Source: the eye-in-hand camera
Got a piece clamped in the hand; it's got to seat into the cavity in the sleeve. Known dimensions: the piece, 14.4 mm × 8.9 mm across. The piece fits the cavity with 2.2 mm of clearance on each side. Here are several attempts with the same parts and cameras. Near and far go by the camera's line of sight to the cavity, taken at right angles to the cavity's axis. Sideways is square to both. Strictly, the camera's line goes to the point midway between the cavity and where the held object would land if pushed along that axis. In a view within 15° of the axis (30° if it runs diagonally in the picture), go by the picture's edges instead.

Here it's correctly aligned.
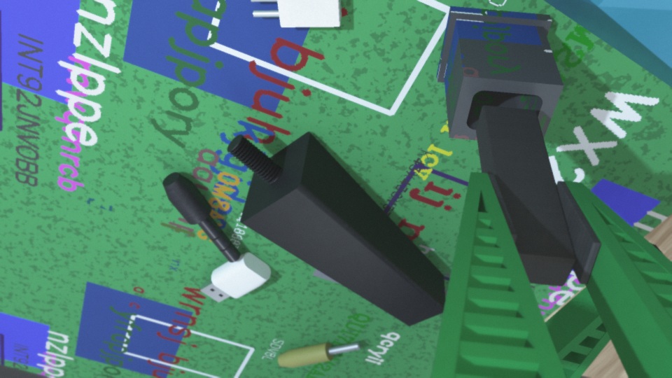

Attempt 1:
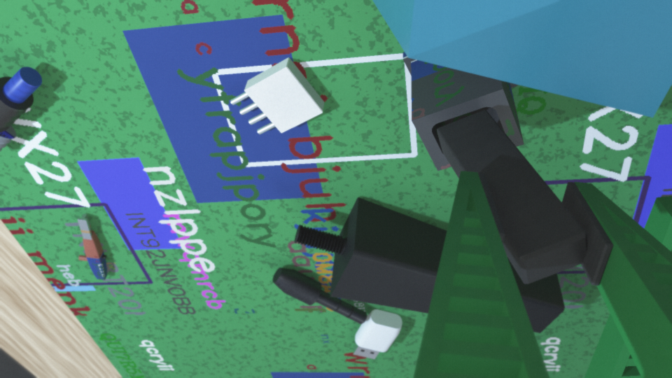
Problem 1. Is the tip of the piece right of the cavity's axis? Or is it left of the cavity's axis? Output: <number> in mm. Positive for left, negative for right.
1.3

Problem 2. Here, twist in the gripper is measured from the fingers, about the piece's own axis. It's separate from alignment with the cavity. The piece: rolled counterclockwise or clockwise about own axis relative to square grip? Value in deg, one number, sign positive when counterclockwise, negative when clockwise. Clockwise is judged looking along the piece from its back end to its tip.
22.2

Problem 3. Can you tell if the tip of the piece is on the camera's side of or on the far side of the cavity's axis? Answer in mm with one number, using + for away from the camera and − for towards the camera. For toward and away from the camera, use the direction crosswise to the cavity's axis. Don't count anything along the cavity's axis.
-5.0
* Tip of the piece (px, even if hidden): (463, 130)
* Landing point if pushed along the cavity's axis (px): (462, 119)

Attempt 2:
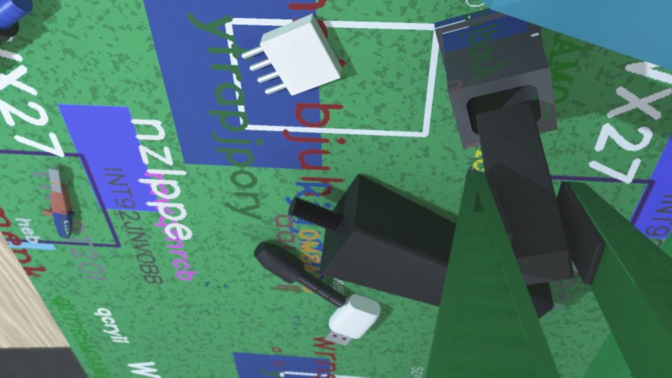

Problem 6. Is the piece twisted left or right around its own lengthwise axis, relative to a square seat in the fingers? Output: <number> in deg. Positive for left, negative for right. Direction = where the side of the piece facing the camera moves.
22.7

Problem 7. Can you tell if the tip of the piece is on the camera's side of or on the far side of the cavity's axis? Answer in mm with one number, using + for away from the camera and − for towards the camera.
1.2
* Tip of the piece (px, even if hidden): (505, 119)
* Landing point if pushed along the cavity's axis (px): (504, 114)

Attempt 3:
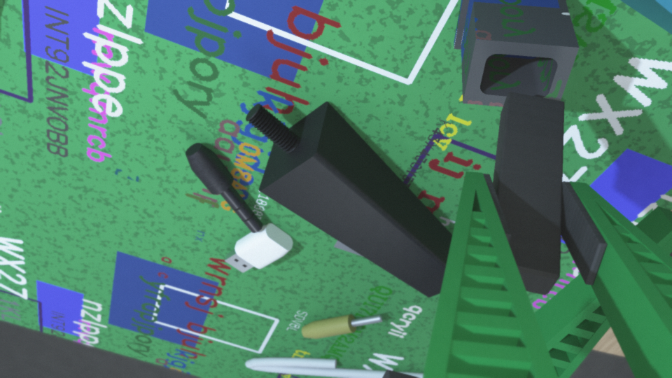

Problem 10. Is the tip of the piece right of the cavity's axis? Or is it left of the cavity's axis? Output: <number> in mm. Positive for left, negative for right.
-2.4

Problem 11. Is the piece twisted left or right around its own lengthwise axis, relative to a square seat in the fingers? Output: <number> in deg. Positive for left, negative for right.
1.2

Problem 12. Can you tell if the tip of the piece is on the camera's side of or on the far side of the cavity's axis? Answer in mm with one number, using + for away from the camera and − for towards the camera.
4.0
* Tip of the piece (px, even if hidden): (531, 106)
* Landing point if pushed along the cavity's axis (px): (528, 87)

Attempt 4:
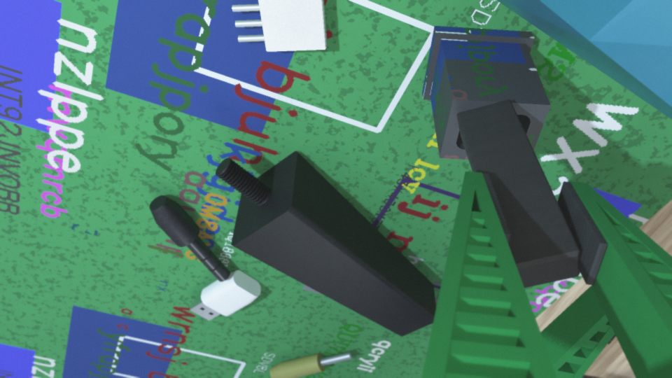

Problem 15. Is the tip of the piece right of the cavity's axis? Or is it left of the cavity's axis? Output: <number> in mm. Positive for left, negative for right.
1.1

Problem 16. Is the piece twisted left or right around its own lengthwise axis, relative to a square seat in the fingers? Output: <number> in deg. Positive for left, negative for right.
19.2

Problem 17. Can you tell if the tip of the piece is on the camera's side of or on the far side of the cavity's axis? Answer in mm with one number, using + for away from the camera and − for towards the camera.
-7.0
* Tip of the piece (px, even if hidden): (484, 117)
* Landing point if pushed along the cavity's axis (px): (483, 114)

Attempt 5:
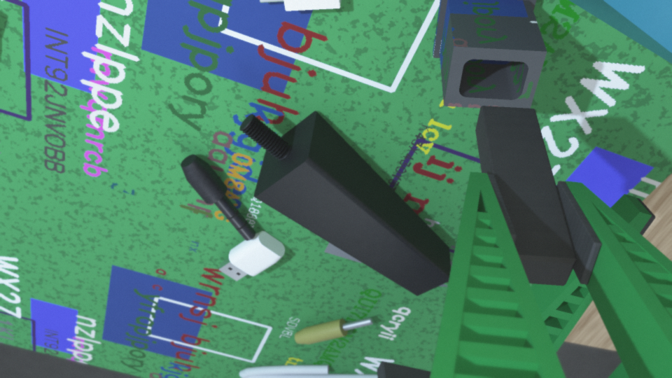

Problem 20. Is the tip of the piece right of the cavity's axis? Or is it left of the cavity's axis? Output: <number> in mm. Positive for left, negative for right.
-1.0

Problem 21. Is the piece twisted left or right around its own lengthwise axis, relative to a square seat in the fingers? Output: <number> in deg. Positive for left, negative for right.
2.3

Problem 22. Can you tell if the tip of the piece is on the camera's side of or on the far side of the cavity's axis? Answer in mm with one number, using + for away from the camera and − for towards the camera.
-0.4
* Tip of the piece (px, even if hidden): (504, 118)
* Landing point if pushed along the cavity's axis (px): (496, 78)

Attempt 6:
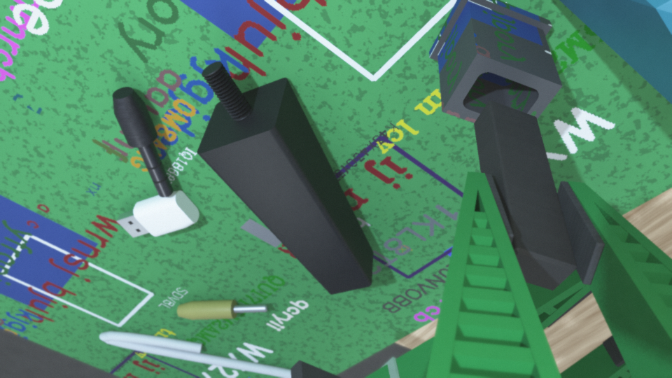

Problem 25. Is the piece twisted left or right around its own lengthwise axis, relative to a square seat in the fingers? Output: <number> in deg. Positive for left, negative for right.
-16.7

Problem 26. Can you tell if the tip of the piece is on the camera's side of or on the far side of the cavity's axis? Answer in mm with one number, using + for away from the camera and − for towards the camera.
-0.2
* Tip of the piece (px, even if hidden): (504, 119)
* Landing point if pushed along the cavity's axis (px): (500, 98)
